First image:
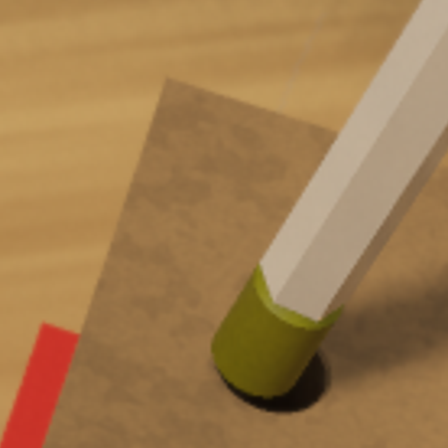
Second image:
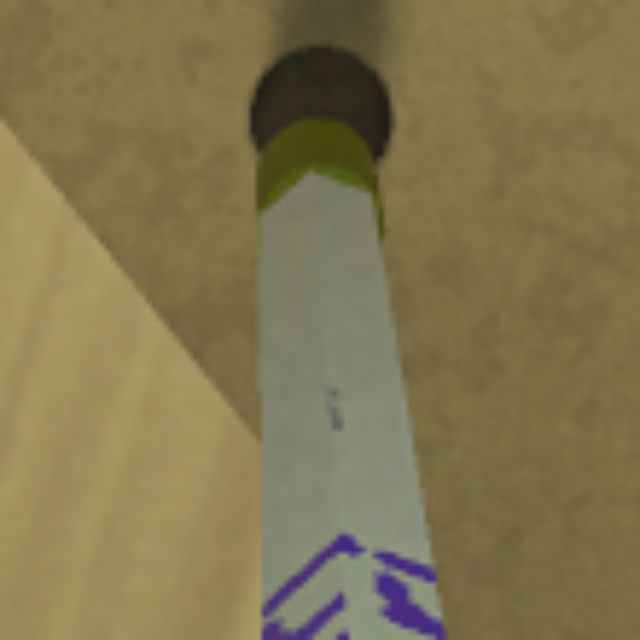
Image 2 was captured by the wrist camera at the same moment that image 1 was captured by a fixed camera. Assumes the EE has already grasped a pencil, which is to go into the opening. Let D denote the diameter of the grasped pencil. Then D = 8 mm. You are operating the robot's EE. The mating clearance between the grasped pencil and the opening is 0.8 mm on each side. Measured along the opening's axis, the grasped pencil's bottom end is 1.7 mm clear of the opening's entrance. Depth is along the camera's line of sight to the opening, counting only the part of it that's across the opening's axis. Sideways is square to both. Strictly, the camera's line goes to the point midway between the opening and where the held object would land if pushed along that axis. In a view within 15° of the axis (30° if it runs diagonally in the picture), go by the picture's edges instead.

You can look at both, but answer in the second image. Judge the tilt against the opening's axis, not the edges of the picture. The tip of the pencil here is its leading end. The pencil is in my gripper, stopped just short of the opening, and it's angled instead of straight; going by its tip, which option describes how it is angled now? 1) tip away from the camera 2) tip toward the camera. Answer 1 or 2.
1
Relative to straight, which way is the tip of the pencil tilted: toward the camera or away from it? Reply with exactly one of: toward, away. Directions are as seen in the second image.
away
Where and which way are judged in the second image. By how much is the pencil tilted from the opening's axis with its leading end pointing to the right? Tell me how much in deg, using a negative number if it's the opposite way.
-5
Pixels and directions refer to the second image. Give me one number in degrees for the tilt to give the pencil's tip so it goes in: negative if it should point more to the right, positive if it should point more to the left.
-5°
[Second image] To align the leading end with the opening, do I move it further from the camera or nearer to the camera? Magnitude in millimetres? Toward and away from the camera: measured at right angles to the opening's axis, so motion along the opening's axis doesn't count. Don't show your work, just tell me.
nearer, 2.9 mm
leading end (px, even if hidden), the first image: (250,364)
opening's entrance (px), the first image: (273,366)
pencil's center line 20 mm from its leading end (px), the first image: (341,223)
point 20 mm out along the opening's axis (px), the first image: (331,215)
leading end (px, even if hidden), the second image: (315,176)
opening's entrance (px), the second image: (320,121)
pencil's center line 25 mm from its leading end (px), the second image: (328,321)
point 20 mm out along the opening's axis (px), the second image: (293,255)
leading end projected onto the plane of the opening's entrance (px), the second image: (317,165)
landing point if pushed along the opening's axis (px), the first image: (245,377)
